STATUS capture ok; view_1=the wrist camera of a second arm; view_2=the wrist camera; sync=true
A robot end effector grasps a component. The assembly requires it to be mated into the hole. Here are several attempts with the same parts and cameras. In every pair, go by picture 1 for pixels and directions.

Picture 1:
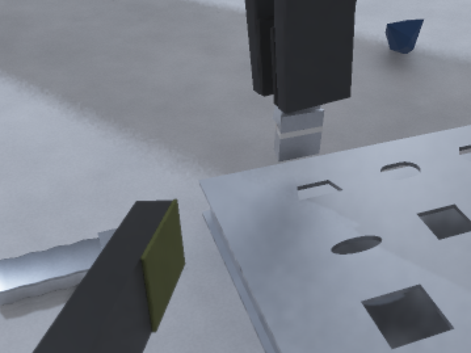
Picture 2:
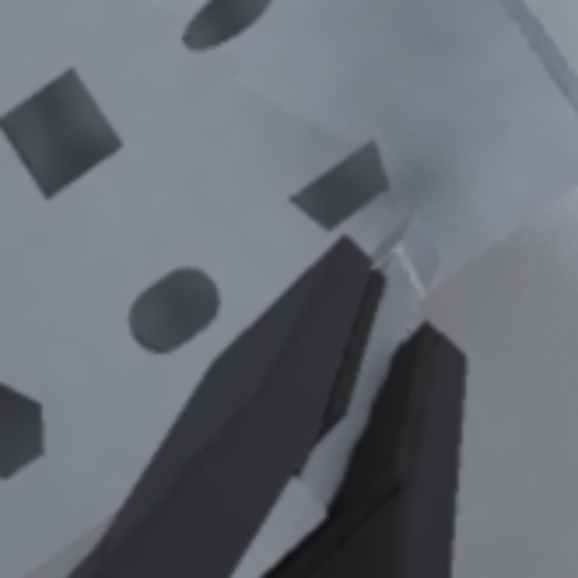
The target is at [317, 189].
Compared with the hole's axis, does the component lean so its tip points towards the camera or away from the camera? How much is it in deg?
2° towards
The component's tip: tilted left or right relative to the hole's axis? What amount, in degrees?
5° left
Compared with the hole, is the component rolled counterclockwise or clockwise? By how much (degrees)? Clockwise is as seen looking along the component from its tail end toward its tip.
9° counterclockwise
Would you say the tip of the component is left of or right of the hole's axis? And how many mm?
7.4 mm left
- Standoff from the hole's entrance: 8.4 mm

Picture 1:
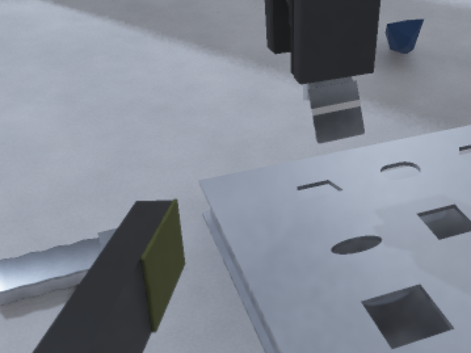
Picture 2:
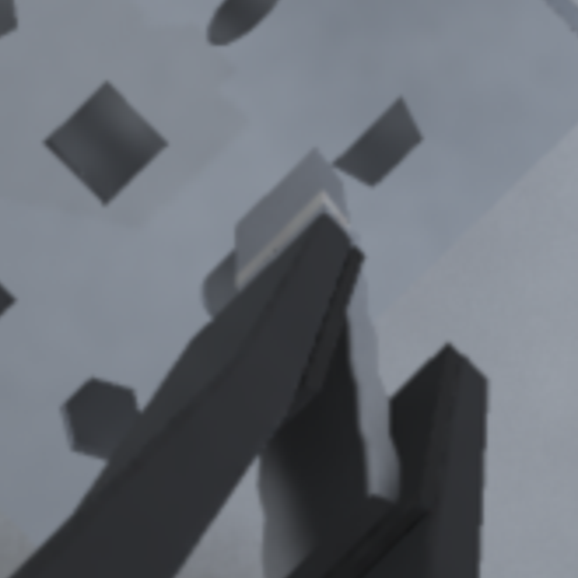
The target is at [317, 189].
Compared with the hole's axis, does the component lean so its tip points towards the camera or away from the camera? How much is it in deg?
23° towards
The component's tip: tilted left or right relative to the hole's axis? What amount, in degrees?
11° right
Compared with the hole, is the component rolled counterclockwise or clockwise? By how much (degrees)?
0°
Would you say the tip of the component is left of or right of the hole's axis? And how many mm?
5.7 mm right
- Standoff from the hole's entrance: 22.4 mm

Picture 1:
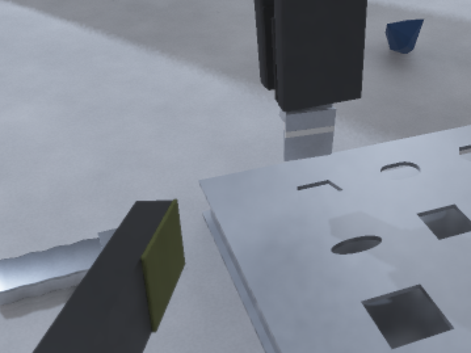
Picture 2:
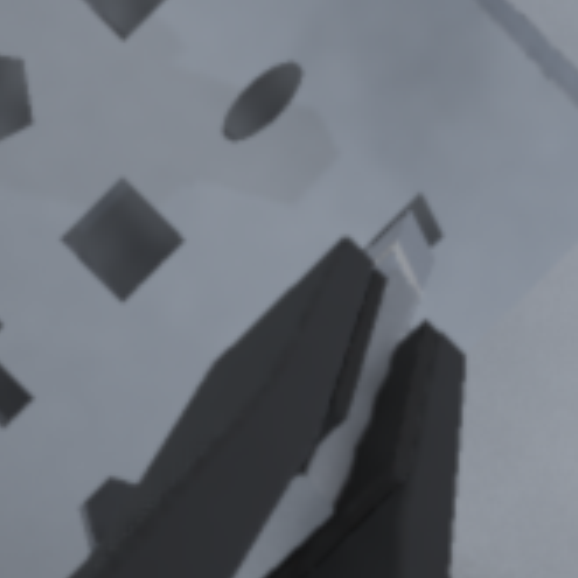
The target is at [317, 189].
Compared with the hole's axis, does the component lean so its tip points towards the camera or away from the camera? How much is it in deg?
1° away
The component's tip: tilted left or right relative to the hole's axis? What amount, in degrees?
4° left
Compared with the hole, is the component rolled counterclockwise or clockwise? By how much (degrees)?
1° clockwise
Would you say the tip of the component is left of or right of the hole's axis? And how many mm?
4.1 mm left
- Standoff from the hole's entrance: 17.1 mm
